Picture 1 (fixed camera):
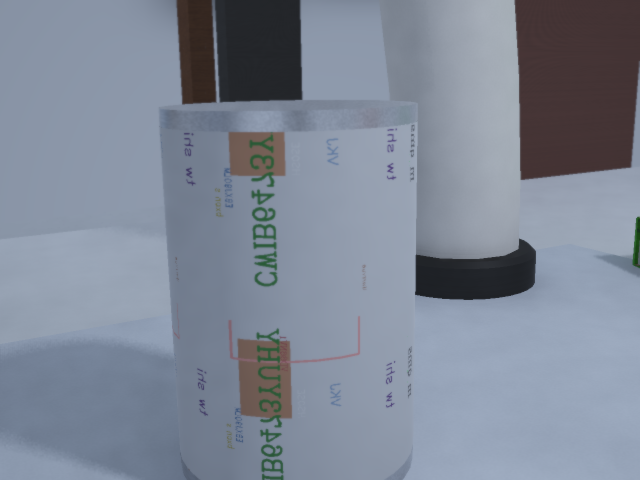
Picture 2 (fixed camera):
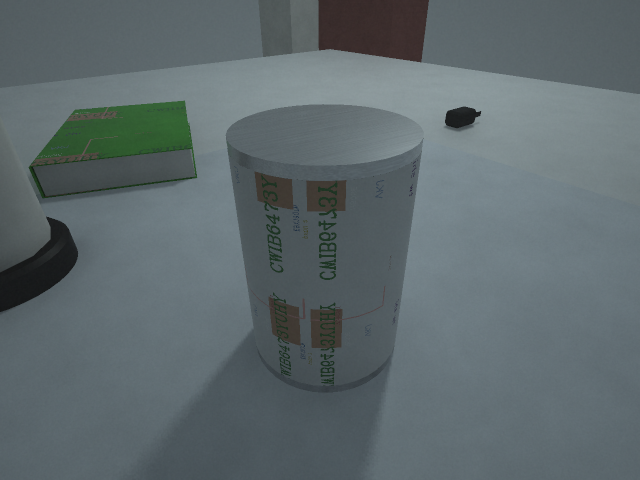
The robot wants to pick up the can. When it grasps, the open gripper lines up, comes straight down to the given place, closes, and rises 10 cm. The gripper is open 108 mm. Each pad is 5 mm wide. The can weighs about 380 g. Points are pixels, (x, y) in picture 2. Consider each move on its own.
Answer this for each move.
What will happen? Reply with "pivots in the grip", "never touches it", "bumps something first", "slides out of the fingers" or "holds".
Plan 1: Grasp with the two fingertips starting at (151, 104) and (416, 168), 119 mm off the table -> never touches it
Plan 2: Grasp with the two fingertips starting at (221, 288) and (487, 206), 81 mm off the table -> slides out of the fingers
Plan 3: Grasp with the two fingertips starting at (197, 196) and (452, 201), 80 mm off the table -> holds
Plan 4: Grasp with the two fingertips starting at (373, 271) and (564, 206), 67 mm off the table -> bumps something first
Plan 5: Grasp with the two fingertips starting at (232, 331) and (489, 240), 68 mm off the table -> never touches it
